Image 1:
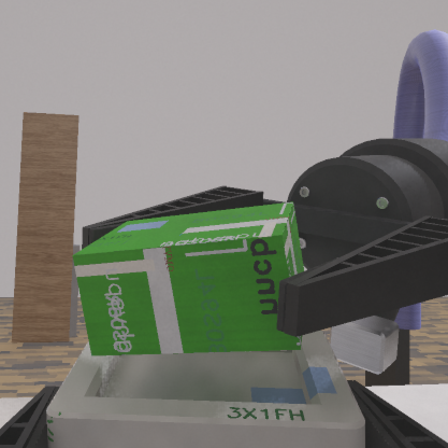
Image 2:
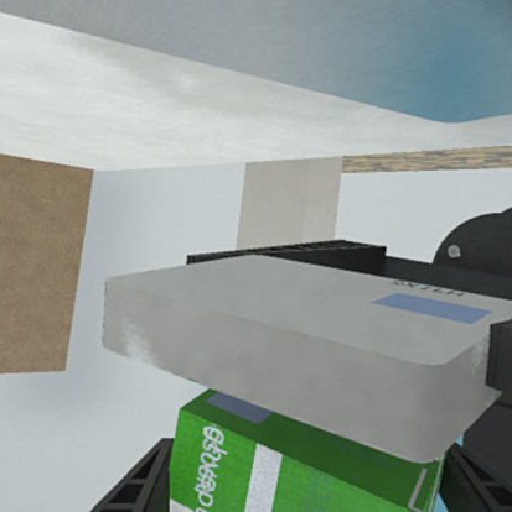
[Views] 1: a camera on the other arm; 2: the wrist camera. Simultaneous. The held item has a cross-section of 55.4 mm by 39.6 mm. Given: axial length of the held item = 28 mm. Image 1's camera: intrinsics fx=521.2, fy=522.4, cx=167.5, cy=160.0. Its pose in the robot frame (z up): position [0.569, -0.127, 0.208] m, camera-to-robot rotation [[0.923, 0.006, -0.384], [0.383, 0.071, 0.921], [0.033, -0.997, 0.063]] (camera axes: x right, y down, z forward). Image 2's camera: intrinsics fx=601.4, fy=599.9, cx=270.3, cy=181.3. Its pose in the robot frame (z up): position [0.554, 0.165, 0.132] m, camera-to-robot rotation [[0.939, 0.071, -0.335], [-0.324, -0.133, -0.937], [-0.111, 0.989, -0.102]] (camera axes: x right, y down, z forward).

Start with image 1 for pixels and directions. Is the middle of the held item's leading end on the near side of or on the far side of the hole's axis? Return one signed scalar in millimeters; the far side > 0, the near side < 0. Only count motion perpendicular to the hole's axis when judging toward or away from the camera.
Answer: -8
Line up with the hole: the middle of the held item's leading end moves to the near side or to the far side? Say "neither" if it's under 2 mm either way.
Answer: Far side
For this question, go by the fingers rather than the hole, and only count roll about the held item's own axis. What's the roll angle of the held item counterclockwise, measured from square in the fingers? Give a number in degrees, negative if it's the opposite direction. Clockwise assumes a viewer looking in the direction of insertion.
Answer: 25
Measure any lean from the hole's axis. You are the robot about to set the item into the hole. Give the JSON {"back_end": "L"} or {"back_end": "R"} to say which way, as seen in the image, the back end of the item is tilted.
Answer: {"back_end": "L"}
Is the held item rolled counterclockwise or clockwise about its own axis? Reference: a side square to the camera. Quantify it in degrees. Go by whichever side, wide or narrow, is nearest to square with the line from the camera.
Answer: 17° clockwise
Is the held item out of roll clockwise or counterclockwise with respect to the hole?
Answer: Clockwise
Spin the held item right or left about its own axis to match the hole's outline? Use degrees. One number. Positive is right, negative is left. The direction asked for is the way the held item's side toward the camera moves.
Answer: 11
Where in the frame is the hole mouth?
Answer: (203, 359)
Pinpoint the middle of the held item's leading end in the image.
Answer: (206, 321)
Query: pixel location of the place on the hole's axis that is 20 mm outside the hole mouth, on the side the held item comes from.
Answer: (202, 295)
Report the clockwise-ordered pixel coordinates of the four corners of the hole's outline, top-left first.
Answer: (123, 330), (291, 333), (312, 400), (92, 392)
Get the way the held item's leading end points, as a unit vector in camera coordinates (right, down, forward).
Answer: [0.17, 0.98, 0.07]
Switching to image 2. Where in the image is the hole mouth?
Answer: (303, 362)
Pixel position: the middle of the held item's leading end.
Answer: (322, 418)
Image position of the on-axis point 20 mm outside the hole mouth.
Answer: (298, 447)
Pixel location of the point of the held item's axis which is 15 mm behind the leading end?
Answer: (310, 475)
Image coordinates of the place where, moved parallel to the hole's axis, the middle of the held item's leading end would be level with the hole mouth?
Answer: (326, 356)
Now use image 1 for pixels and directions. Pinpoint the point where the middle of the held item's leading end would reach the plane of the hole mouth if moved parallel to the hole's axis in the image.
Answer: (207, 371)
